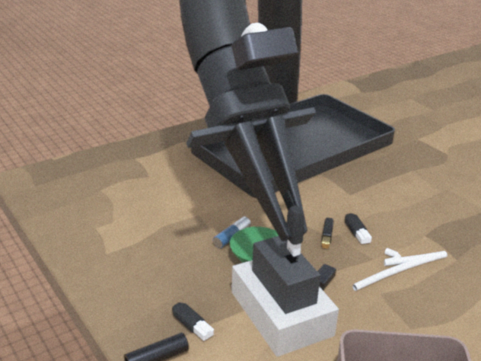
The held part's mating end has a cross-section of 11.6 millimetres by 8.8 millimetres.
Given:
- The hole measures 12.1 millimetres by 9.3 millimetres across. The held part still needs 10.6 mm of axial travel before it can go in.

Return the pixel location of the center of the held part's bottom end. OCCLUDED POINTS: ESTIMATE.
(293, 251)
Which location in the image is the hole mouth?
(291, 258)
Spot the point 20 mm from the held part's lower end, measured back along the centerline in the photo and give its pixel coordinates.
(294, 234)
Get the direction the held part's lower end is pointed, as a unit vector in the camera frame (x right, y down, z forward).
[0.00, 0.79, 0.61]
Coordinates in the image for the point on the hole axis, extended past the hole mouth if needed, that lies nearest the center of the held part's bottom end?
(291, 249)
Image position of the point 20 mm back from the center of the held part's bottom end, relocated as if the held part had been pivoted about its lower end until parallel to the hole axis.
(295, 233)
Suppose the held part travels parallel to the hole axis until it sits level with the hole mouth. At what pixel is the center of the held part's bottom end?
(292, 260)
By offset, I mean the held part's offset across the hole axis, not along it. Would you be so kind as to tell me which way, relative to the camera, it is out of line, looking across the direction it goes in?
Toward the camera
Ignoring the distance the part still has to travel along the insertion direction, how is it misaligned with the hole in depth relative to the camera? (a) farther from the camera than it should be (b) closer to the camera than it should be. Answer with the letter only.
b
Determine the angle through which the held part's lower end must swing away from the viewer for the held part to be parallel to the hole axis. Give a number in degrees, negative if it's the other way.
-6
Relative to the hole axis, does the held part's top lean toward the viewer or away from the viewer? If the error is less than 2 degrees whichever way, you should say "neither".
toward
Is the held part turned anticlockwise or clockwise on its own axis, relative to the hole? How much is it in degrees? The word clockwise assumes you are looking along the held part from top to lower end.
Unclear from this view: probably between 22 degrees clockwise and 7 degrees anticlockwise. I'd look again from closer, or from another side.
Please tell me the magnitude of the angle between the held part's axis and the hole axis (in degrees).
6
